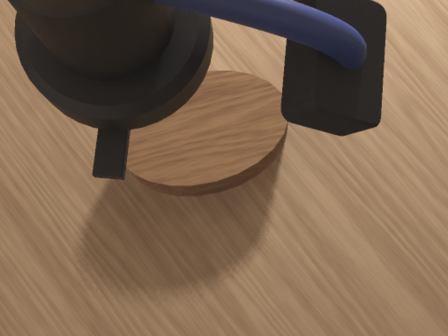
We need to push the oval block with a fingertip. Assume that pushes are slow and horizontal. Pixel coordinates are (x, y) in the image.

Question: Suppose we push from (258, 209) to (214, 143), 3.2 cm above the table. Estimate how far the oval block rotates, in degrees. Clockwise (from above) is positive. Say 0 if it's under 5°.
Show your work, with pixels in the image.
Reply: In the image, it goes mostly up.
The center of mass is at (204, 135). Projected to the push's height, it's at (203, 131).
The push's line passes through the center of mass.
Pushing up, through the center of mass, slides it with almost no turn.
Answer: 0
